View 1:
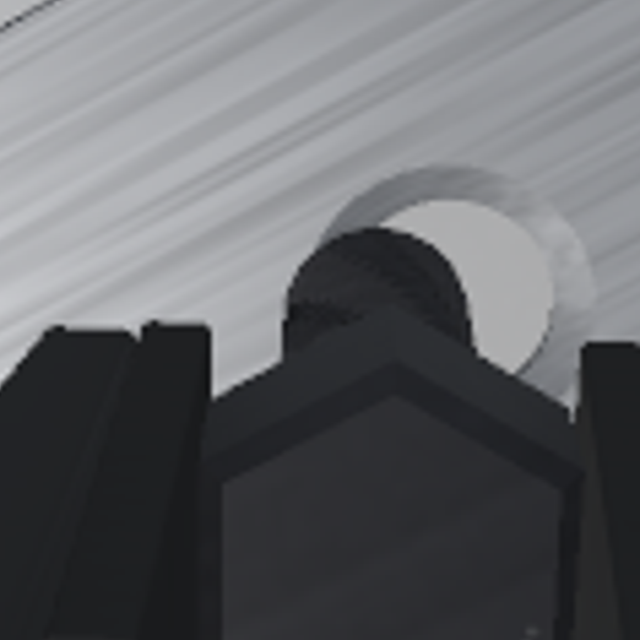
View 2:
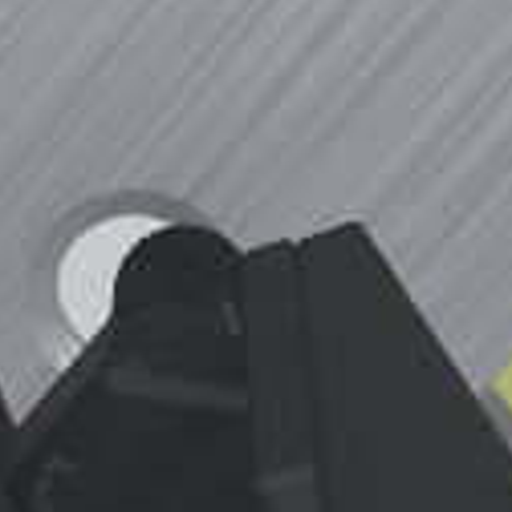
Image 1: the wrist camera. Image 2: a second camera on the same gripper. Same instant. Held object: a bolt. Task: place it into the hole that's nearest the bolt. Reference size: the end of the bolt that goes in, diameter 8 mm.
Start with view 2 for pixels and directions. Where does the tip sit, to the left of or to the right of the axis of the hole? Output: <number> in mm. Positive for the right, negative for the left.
2.9
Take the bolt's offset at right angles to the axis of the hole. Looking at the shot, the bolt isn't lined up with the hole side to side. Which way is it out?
Right
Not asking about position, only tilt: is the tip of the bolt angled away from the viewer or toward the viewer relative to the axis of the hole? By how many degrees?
Toward, 2°
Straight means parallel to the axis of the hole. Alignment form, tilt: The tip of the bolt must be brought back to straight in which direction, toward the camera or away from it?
The tip must be brought back 2° away from the camera.
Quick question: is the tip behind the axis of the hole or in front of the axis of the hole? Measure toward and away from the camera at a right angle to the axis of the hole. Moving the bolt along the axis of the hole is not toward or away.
In front
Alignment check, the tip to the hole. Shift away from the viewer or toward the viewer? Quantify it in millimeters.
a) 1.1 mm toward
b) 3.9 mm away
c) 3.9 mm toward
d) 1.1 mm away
d
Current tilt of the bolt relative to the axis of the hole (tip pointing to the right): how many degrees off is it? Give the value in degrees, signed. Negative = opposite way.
1
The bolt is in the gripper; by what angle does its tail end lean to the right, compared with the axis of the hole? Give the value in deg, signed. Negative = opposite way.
-1
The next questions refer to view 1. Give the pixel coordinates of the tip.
[375, 315]
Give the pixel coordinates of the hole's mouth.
[448, 309]
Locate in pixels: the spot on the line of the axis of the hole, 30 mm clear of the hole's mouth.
[449, 564]
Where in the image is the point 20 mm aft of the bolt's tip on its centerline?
[383, 467]
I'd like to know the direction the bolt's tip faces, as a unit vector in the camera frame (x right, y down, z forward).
[0.02, -0.36, 0.93]
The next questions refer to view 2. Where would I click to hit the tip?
[185, 288]
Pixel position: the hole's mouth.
[134, 296]
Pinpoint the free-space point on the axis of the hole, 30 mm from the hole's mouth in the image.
[116, 494]
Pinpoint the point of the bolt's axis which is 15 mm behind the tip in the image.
[175, 383]
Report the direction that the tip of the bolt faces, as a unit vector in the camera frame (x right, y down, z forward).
[0.08, -0.41, 0.91]
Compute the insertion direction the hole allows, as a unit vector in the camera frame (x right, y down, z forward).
[0.05, -0.38, 0.92]
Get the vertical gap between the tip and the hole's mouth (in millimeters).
1.7 mm
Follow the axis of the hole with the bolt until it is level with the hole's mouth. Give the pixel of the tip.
[185, 279]
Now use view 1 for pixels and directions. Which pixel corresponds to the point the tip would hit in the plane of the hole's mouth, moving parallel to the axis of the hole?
[376, 304]
